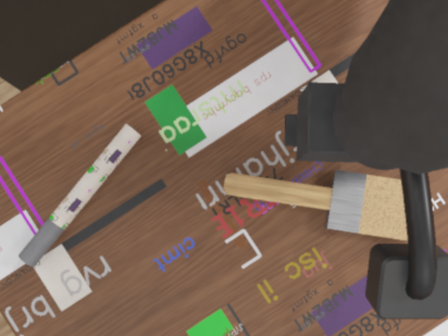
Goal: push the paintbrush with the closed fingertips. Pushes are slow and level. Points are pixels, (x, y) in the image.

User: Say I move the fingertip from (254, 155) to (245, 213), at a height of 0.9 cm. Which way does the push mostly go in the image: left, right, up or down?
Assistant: down

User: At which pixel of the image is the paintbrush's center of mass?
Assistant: (337, 200)

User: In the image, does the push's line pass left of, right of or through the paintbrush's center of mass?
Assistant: Left of it

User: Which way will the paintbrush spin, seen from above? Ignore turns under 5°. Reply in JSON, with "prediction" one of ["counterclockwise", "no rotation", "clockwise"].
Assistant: {"prediction": "counterclockwise"}
